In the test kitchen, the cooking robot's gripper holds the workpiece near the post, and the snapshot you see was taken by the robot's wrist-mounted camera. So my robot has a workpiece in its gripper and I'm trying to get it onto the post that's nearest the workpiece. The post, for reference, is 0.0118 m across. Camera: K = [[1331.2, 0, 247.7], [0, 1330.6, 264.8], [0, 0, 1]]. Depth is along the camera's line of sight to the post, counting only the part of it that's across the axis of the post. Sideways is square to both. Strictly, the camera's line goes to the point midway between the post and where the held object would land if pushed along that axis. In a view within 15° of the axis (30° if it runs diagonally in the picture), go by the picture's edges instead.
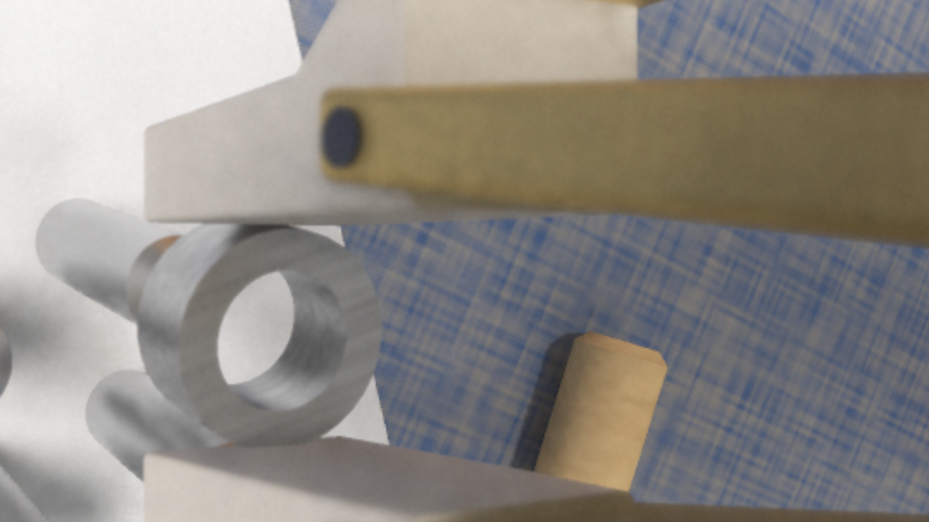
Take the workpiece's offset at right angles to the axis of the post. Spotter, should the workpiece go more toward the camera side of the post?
Yes
